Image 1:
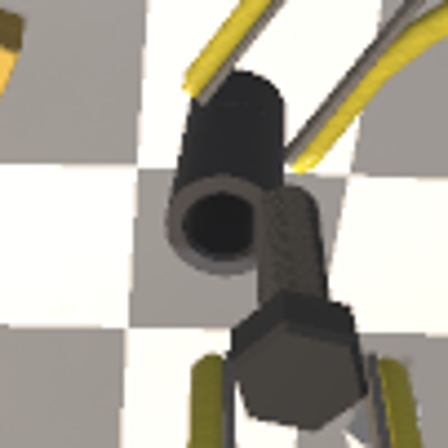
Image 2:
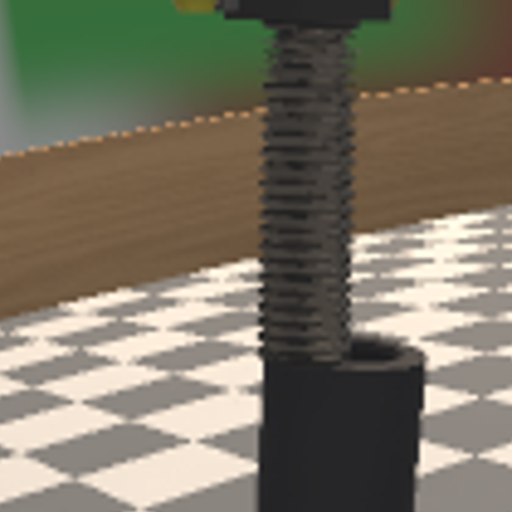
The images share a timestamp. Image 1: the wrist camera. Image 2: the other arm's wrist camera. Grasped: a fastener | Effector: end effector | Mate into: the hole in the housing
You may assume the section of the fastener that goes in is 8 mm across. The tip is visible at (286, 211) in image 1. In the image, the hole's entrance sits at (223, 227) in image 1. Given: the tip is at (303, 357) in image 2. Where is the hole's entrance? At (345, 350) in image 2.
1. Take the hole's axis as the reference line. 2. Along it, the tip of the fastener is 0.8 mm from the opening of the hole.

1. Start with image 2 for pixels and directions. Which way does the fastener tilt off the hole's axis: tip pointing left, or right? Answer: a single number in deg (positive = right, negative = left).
2

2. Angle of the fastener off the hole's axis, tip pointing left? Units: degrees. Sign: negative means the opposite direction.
-2

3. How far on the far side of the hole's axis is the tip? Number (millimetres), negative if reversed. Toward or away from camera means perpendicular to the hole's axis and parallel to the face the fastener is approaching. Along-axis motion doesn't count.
-8

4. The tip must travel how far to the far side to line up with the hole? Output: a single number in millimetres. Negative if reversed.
8

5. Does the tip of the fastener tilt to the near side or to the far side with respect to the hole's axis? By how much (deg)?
3° to the far side

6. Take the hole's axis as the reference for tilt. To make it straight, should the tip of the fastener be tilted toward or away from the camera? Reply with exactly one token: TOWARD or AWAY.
TOWARD
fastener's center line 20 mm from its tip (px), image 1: (294, 303)
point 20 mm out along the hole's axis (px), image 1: (212, 322)
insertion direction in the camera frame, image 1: [0.07, -0.57, 0.82]
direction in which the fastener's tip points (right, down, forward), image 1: [0.02, -0.56, 0.83]
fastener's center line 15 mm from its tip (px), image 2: (307, 177)
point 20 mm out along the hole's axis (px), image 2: (360, 123)
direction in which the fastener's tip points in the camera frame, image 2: [-0.01, 0.91, 0.42]
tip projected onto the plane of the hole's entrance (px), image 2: (302, 366)
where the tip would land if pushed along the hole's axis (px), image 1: (287, 207)

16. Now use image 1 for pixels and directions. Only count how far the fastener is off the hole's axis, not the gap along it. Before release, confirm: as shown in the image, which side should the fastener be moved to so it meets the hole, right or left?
Left

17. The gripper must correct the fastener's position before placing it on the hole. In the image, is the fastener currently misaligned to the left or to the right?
To the right
